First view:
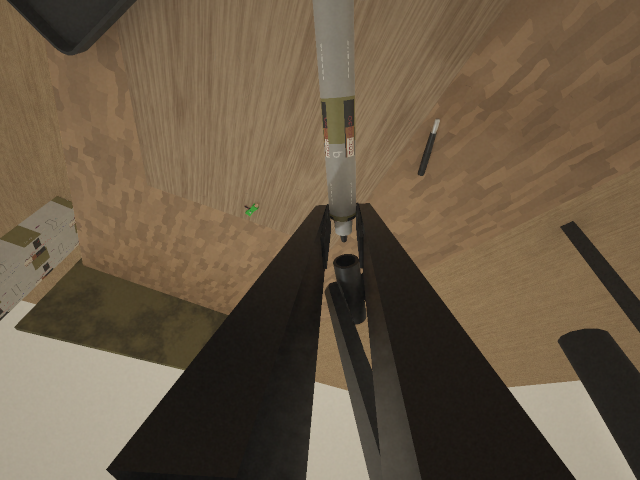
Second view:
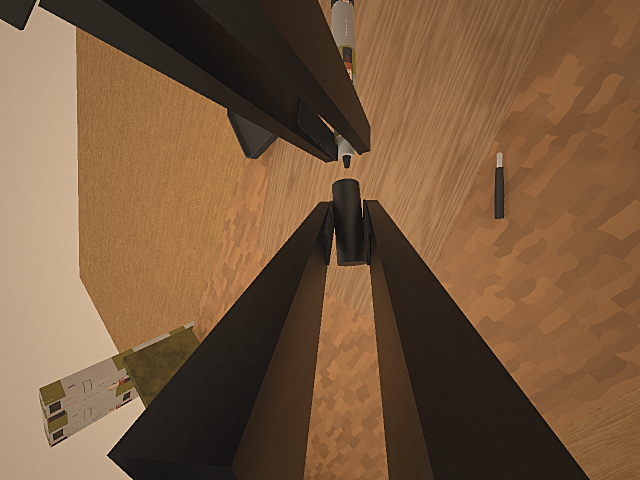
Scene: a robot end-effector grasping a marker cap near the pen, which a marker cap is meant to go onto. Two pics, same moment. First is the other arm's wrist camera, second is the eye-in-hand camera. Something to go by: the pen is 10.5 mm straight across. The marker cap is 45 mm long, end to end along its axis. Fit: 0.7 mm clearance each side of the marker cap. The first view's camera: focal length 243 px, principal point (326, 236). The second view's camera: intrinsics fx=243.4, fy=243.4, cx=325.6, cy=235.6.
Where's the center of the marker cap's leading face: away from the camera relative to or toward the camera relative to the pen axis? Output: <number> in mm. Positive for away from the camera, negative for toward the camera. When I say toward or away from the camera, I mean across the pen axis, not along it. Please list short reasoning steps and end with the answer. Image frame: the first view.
The first view: leading end at (345, 260), pen at (344, 240)
The second view: leading end at (345, 184), pen at (346, 167)
Let g be the gap along the axis, d the offset away from the first view's camera, and s the offset to the right in the first view
s ≈ 0.5 mm
In the first view it looks 12.0 mm out along the axis: 0.82 g - 0.57 d = 12.0
In the second view it looks 9.6 mm out along the axis: 0.92 g + 0.35 d - 0.16 s = 9.6
Solving: g = 12.0 mm, d = -3.8 mm
Answer: -3.8
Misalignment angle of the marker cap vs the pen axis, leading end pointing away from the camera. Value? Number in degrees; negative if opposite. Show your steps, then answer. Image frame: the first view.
Leading end at (345, 260)
30 mm back along its center line: (352, 298)
If it were straight, that would be at (347, 295)
The difference has a component of 3.3 px toward the camera
At about 1.15 px/mm, that's 3.3 / 1.15 = 2.9 mm
Its rear end leans asin(2.9 / 30) = 6° that way, so its leading end points away from the camera
Answer: 6
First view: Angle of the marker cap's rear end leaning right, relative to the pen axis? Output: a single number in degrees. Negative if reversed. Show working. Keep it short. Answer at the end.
Leading end at (345, 260)
30 mm back along its center line: (352, 298)
If it were straight, that would be at (347, 295)
The difference has a component of 4.8 px right
At about 1.52 px/mm, that's 4.8 / 1.52 = 3.2 mm
Its rear end leans asin(3.2 / 30) = 6° that way, so its leading end points left
Answer: 6
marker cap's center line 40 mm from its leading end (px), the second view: (351, 253)
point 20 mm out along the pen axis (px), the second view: (347, 200)
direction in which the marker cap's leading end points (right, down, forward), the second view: [-0.06, -0.96, 0.26]
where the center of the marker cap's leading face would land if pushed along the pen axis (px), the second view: (344, 164)
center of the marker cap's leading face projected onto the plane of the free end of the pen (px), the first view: (345, 244)
